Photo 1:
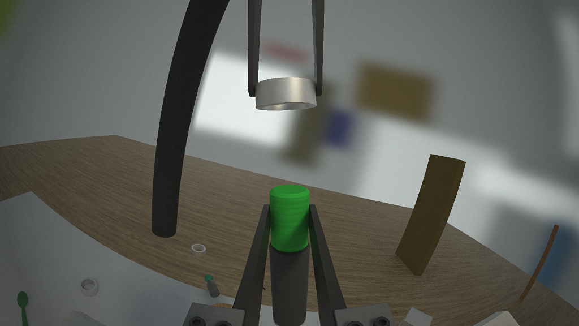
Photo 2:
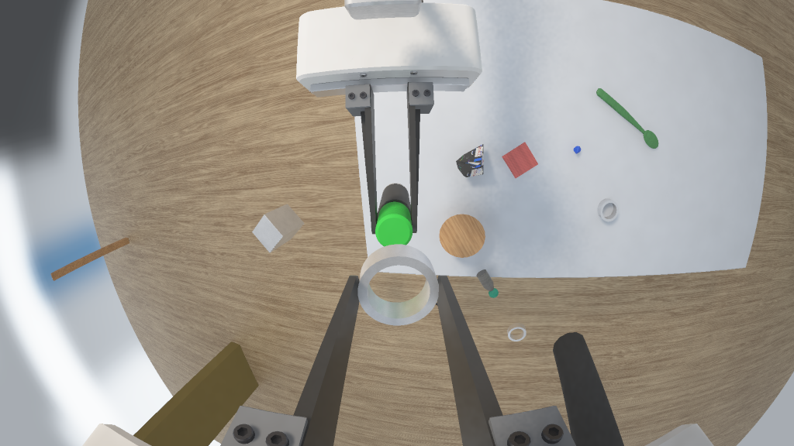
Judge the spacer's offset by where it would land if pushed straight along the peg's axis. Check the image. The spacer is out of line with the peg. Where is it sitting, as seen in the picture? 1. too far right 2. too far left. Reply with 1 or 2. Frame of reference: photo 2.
1
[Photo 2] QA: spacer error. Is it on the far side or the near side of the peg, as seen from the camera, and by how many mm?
Far side, 7 mm
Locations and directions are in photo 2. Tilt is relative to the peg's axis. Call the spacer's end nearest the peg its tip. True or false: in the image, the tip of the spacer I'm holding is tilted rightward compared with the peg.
False
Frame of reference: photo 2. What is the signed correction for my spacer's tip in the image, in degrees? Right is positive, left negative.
3°
